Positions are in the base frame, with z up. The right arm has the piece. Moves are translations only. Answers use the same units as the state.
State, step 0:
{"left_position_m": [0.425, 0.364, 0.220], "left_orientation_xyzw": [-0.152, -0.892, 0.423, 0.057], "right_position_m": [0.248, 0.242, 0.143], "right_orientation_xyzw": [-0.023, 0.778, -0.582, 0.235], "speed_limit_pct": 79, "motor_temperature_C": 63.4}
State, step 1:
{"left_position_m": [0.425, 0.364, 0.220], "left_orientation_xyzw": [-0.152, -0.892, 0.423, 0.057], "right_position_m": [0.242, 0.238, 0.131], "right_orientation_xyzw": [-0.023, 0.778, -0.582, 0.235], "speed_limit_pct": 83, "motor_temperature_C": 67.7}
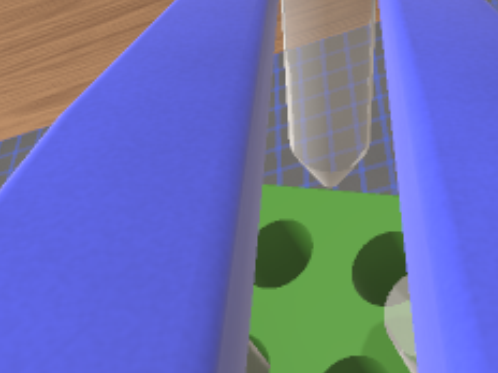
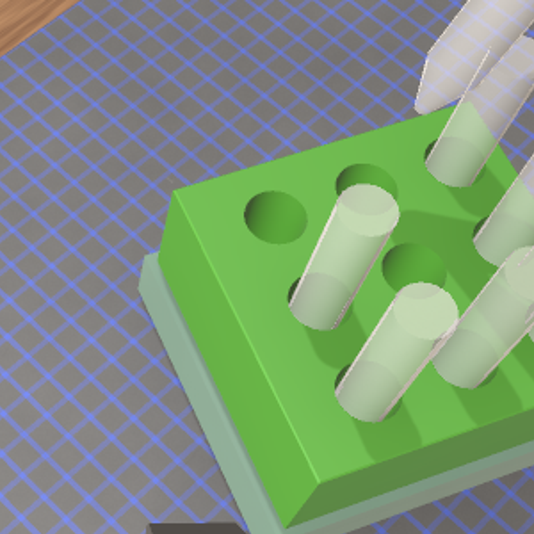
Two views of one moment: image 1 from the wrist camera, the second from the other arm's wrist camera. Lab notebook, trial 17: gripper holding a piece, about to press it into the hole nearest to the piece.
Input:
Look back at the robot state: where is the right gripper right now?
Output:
[0.242, 0.238, 0.131]
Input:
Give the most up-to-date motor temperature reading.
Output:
67.7 C
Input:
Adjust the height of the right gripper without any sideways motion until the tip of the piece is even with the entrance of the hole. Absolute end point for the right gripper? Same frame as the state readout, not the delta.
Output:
[0.242, 0.238, 0.091]
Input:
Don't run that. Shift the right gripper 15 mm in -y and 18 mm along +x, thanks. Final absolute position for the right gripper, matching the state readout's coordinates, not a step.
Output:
[0.260, 0.223, 0.131]
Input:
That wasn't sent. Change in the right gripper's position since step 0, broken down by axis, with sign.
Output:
[-0.006, -0.004, -0.012]
